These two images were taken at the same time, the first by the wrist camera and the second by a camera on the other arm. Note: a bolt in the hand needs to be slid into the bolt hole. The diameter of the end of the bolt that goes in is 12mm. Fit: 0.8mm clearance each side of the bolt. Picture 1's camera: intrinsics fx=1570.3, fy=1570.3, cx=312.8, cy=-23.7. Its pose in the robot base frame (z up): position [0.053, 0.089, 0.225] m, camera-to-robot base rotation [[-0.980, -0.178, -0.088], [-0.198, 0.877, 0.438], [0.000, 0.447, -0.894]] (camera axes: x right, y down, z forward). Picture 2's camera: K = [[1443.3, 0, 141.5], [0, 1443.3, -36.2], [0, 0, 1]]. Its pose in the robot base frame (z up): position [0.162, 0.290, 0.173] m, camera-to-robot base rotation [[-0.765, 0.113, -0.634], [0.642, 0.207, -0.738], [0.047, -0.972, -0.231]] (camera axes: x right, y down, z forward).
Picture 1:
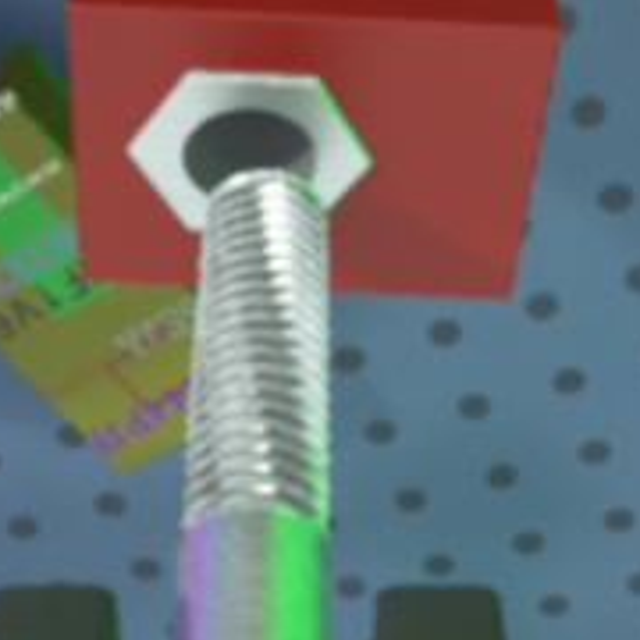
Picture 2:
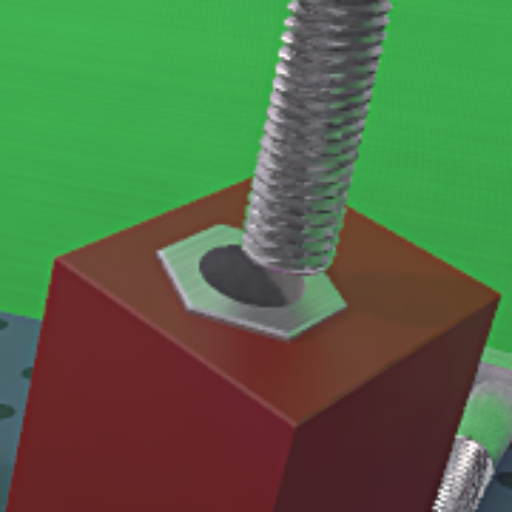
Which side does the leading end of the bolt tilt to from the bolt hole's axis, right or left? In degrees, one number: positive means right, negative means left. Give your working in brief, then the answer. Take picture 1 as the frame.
Leading end at (265, 211)
30 mm back along its center line: (256, 466)
If it were straight, that would be at (253, 475)
The difference has a component of 3.0 px right
At about 12.17 px/mm, that's 3.0 / 12.17 = 0.2 mm
Its back end leans asin(0.2 / 30) = 0° that way
Answer: 0
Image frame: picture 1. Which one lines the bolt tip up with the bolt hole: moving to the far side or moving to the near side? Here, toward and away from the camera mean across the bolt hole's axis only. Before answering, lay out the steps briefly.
Picture 1: leading end at (265, 211), bolt hole at (249, 159)
Picture 2: leading end at (286, 252), bolt hole at (252, 275)
Let g be the gap along the axis, d the offset away from picture 1's camera, and s the offset to the right in picture 1
s ≈ 1.9 mm
In picture 1 it looks 5.0 mm out along the axis: 0.69 g + 0.72 d - 0.01 s = 5.0
In picture 2 it looks 3.7 mm out along the axis: 0.86 g - 0.27 d + 0.44 s = 3.7
Solving: g = 4.2 mm, d = 2.9 mm
Answer: Near side
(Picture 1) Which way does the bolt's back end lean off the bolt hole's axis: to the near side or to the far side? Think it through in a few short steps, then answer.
If it were straight, the bolt would be seen about 46° from end-on
It's seen about 43° from end-on
Its back end leans 46 - 43 = 3° to the near side, so its leading end points to the far side
Answer: Near side
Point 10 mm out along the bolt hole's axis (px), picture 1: (245, 233)
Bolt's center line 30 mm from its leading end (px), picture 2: (335, 28)
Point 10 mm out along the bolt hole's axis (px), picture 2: (269, 206)
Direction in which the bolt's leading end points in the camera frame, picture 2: [-0.16, 0.94, 0.31]
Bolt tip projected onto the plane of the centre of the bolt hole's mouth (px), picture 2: (278, 281)
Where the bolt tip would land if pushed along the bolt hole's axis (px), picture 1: (267, 180)
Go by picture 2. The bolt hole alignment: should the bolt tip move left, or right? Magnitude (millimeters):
Left, 3.4 mm
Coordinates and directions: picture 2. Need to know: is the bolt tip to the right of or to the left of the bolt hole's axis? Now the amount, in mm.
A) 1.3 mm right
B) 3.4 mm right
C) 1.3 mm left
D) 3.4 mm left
B
